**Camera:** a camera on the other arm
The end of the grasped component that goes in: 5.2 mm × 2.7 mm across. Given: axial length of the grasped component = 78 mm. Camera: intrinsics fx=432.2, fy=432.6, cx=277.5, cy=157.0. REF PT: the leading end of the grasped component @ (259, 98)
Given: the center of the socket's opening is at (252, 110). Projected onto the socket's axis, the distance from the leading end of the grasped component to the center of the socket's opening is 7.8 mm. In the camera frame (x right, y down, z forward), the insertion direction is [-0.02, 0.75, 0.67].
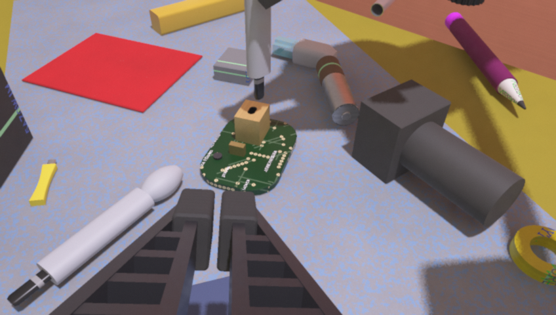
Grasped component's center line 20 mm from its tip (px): (258, 58)
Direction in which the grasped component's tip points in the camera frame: [-0.02, 0.75, 0.67]
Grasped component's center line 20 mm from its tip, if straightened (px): (258, 58)
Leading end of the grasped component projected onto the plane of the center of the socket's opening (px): (259, 112)
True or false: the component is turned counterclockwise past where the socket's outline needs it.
False
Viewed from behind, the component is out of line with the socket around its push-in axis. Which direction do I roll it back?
Counterclockwise
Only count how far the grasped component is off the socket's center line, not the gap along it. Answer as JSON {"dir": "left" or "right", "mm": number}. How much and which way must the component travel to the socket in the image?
{"dir": "left", "mm": 3.4}
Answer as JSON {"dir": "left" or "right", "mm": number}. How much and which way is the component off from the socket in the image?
{"dir": "right", "mm": 3.4}
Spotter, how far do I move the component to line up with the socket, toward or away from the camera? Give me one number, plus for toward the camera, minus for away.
-1.5 mm
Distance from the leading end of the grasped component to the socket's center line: 3.7 mm
